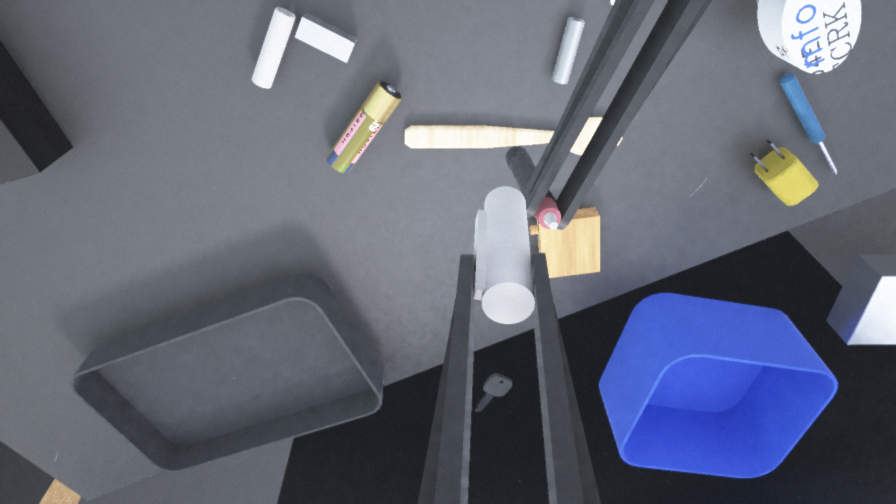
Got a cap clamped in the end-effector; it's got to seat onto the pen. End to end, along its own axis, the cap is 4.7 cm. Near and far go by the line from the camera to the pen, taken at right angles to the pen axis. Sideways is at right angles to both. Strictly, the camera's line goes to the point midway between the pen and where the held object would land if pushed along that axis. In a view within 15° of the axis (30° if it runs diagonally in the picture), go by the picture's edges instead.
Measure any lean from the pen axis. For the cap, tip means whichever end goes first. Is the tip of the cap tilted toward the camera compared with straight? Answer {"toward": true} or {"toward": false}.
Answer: {"toward": true}

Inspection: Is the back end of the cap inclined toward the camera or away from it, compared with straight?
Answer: The back end is inclined 4° away from the camera.

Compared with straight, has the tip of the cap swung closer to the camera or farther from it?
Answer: closer

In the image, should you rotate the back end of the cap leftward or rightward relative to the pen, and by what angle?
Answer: Rightward, 9°

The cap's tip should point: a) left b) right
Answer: a

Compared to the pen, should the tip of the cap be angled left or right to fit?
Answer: Left.

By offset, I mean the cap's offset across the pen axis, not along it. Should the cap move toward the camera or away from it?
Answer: away

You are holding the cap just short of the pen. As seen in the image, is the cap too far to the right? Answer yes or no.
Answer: No

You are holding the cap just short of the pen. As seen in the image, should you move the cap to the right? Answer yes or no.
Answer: Yes

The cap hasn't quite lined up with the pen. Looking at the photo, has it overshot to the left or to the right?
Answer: It has overshot to the left.
